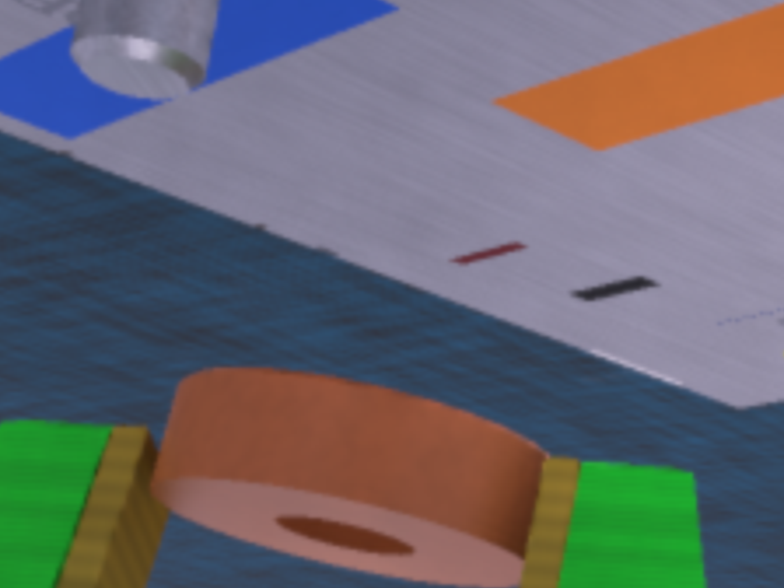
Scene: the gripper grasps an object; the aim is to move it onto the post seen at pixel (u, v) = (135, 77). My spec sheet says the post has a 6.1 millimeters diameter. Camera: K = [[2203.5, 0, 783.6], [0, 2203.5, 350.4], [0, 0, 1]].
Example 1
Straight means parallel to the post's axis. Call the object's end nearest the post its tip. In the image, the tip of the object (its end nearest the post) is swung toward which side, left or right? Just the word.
right
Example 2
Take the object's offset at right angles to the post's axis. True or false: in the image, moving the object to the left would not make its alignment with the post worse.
True
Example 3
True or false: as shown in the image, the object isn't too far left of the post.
True
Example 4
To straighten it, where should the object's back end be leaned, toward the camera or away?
It should be leaned toward the camera.
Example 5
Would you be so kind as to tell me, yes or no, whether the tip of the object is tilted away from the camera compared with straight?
No
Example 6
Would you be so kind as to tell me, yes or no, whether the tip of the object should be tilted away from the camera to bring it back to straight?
Yes
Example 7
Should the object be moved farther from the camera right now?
No
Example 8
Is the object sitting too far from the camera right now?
Yes
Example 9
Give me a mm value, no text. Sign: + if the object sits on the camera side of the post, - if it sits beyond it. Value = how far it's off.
-11.4
